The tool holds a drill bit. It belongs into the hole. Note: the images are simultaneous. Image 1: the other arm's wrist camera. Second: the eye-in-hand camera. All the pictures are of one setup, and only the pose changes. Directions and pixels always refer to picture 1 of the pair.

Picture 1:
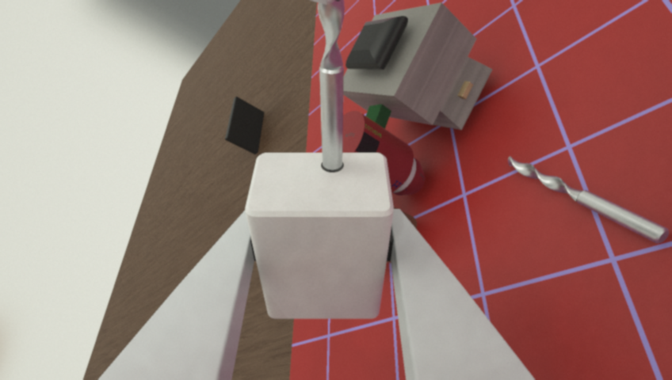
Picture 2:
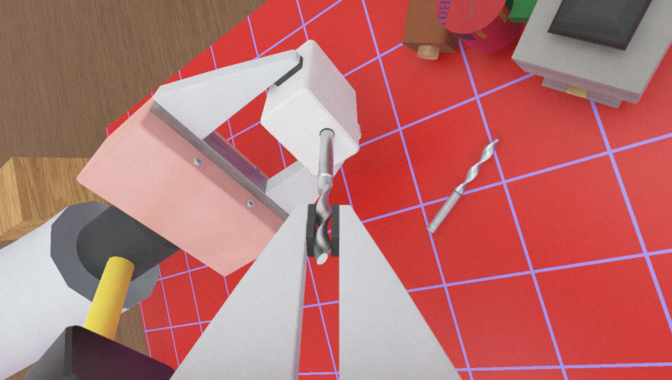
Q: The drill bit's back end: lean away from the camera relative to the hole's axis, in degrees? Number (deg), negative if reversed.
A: 0

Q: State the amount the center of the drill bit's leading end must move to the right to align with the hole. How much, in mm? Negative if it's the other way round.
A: 0.0

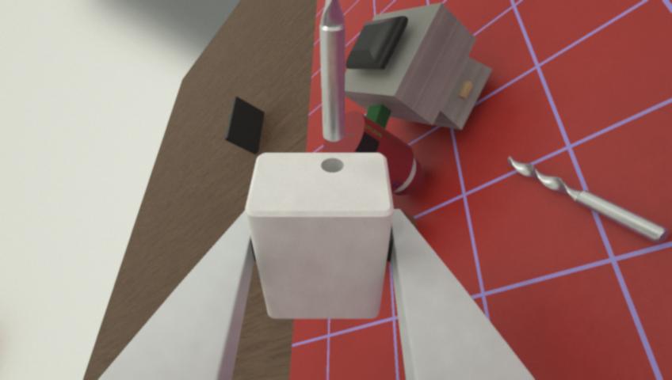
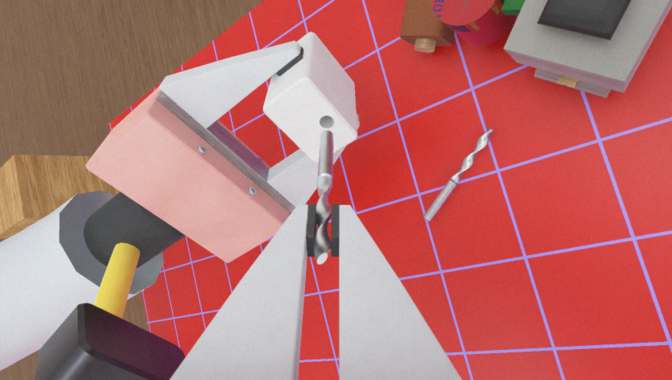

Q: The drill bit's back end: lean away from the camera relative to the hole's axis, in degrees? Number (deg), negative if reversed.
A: 0

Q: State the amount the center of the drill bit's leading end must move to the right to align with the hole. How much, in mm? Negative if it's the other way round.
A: -0.4

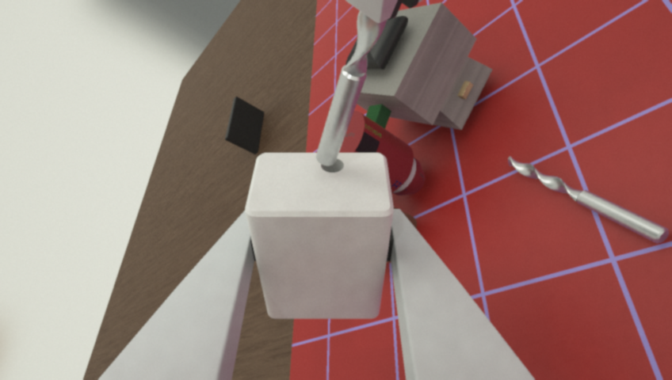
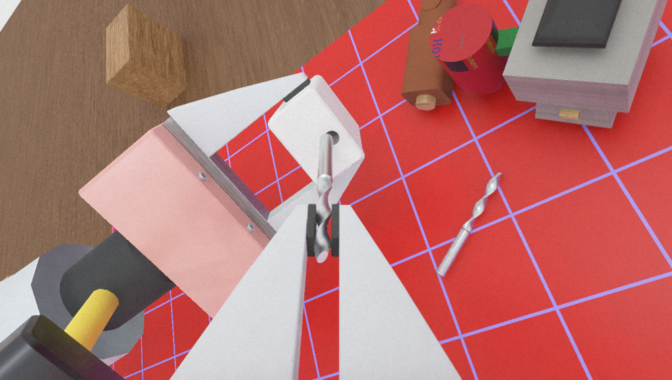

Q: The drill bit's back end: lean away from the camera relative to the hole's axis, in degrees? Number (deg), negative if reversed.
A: -10

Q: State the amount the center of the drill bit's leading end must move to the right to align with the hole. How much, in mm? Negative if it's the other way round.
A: 1.9

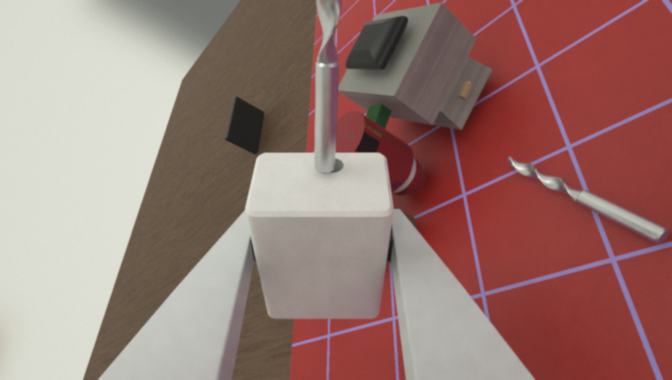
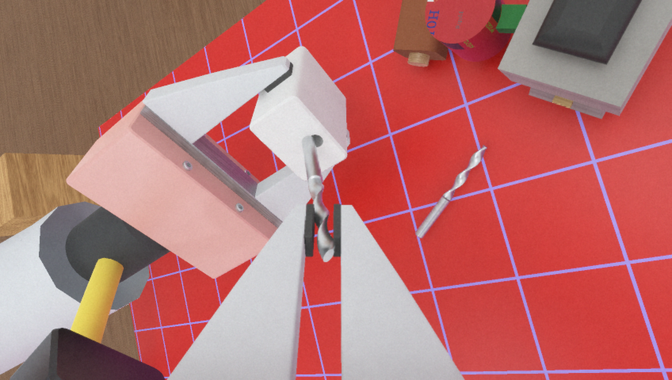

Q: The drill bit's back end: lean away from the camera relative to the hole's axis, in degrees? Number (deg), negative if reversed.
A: 9

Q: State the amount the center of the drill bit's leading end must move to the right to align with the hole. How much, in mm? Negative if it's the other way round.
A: 2.2

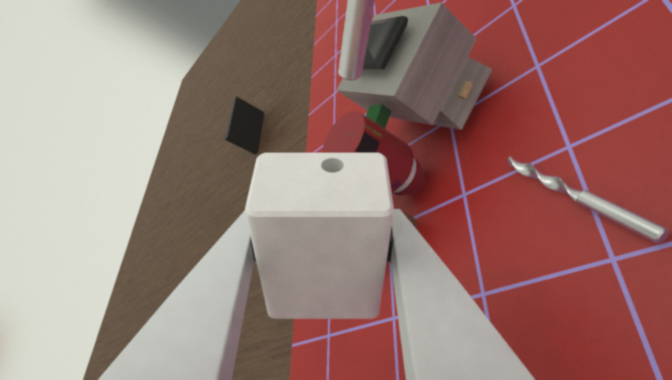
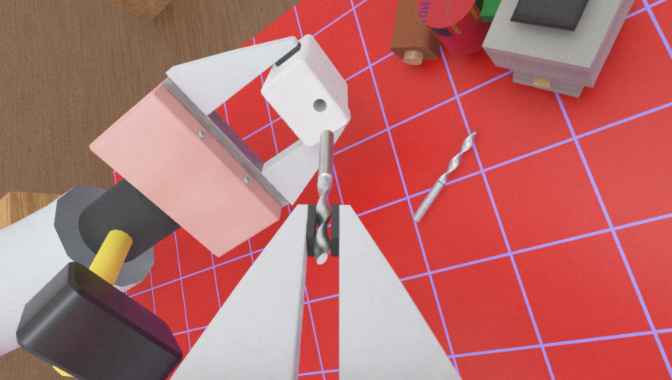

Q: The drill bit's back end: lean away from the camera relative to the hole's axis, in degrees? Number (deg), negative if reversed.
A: -4

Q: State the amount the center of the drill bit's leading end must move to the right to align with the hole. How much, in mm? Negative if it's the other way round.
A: -4.3

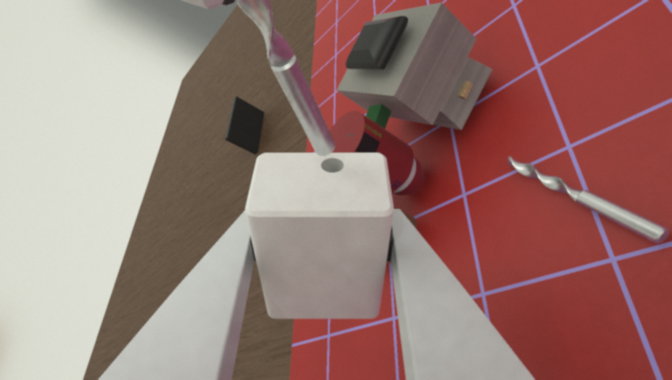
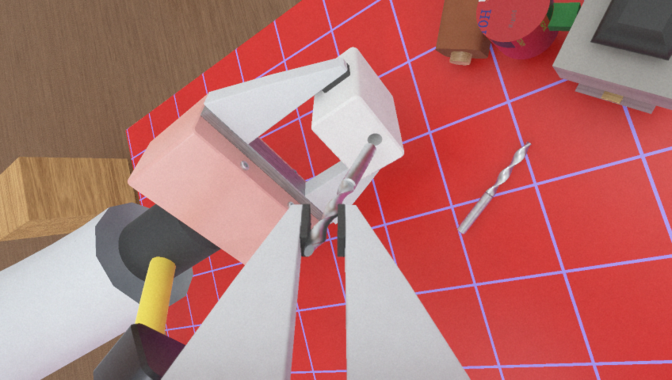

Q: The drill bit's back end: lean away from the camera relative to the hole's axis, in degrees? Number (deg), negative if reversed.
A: -12

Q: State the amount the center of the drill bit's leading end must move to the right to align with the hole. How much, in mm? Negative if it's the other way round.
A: 1.7
